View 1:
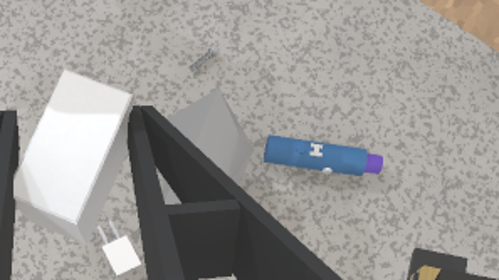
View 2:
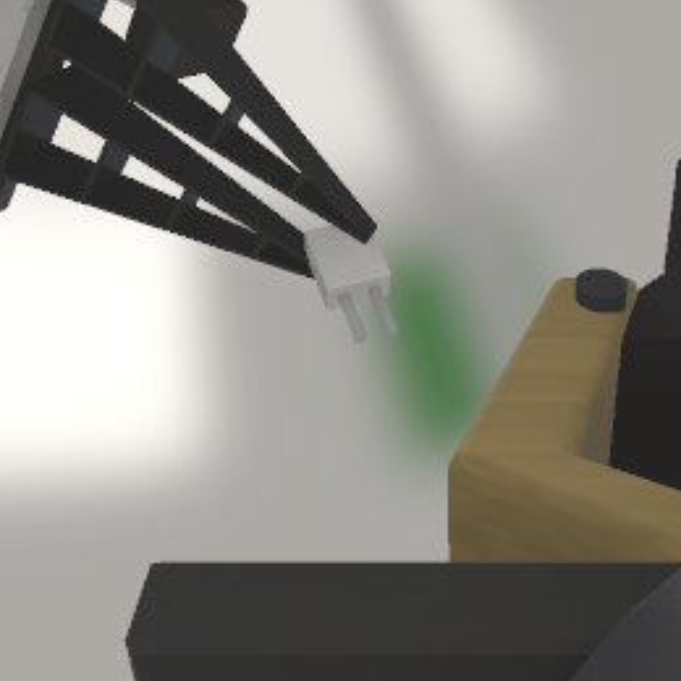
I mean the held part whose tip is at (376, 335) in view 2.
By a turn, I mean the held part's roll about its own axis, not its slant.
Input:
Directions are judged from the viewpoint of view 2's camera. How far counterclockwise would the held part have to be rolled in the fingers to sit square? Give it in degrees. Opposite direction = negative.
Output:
-26
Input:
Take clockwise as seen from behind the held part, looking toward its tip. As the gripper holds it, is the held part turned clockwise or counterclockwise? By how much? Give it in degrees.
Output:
Clockwise, 26°
